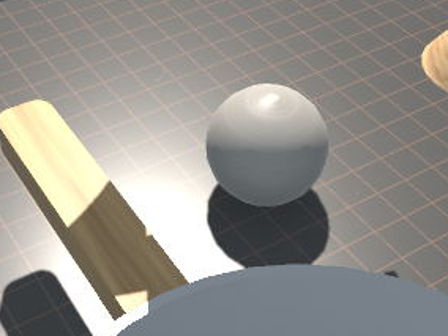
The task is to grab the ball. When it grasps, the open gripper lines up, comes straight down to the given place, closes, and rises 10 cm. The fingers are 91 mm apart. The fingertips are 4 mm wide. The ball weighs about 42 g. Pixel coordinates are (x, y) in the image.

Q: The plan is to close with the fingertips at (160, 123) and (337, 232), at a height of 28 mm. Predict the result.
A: A finger catches its edge, and pushes it aside.
